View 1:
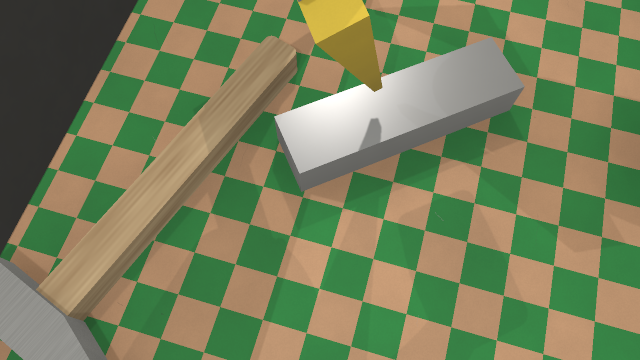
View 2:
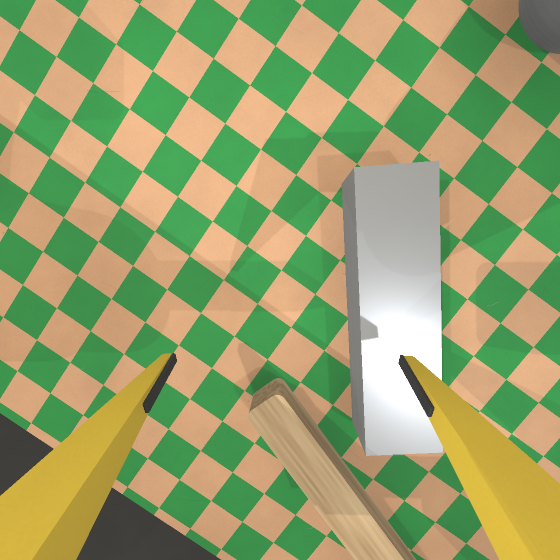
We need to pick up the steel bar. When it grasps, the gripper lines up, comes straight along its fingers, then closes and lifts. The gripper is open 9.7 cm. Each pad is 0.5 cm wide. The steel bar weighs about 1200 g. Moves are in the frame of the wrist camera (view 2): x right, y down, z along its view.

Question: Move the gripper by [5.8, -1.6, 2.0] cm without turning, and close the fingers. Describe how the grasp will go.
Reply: It's held firmly, and lifts cleanly.

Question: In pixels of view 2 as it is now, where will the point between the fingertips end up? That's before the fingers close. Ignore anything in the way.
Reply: [398, 314]
